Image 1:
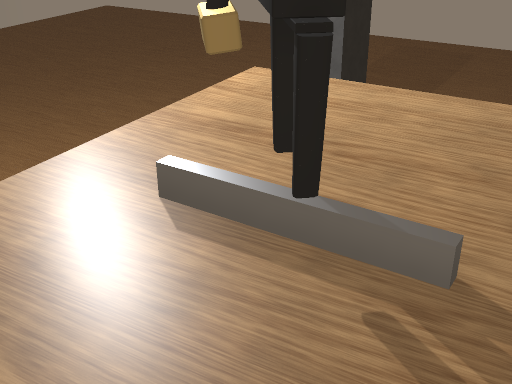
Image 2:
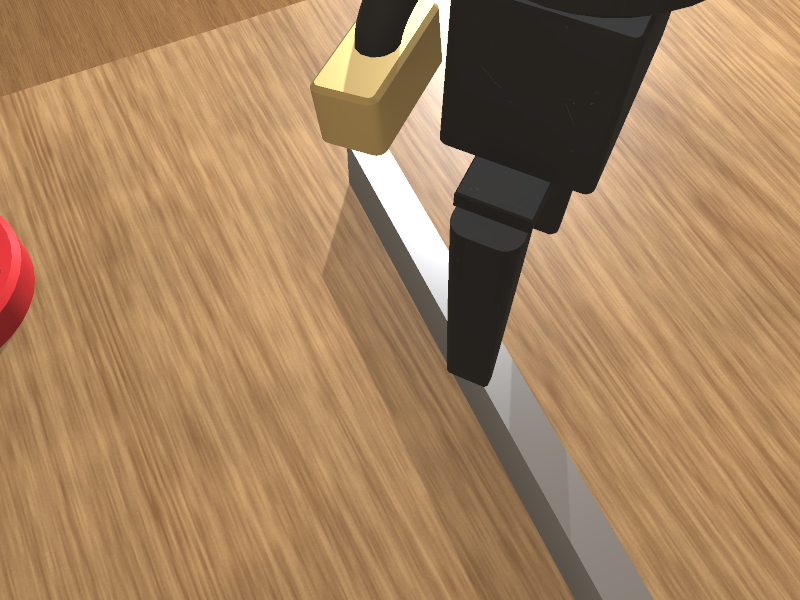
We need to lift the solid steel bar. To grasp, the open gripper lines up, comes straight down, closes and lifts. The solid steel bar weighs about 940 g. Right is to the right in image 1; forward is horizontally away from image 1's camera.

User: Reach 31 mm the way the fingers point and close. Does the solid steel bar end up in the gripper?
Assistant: No.
